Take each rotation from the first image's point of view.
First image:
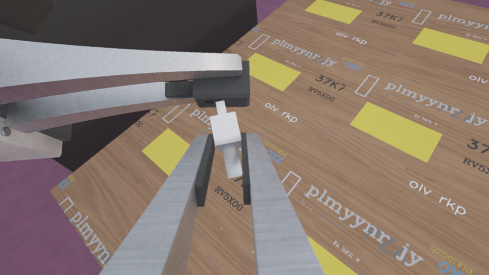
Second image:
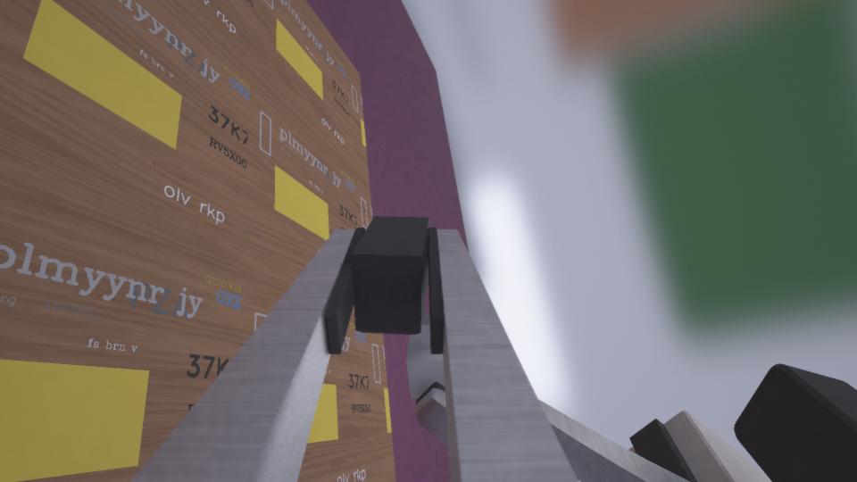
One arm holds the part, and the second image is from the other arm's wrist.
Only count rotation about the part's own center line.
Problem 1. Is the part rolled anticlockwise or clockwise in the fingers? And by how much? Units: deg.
0°
